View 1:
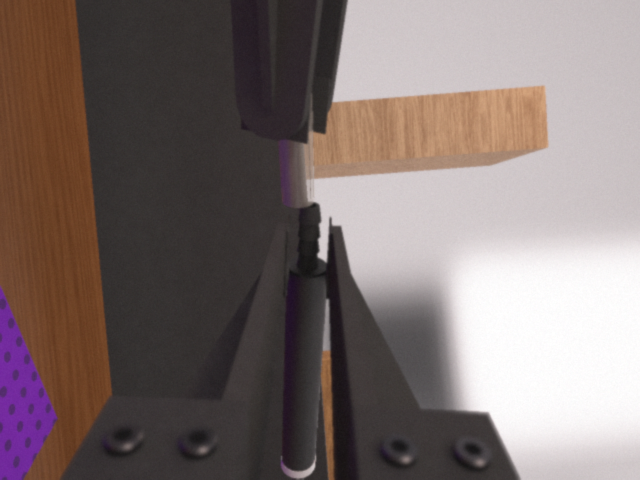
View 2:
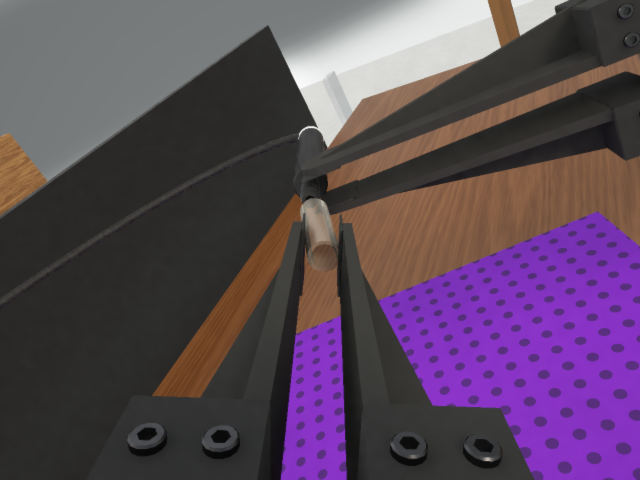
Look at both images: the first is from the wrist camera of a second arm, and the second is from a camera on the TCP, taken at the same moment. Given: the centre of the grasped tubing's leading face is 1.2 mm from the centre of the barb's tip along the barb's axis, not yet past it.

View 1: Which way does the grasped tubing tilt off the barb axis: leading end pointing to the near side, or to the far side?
far side

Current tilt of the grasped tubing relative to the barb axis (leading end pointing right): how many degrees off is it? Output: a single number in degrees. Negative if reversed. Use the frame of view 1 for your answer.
4.1

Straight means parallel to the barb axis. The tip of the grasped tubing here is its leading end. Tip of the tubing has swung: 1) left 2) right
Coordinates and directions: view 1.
2
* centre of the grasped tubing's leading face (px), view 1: (298, 200)
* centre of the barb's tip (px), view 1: (310, 205)
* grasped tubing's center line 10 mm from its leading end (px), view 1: (297, 170)
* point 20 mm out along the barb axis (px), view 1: (313, 141)
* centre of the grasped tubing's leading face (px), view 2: (314, 211)
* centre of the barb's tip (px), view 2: (310, 200)
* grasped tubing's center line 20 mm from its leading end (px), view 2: (319, 233)
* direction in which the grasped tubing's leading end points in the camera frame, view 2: [-0.09, -0.40, 0.91]
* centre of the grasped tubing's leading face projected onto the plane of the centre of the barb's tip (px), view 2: (314, 210)
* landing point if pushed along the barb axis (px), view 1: (298, 204)
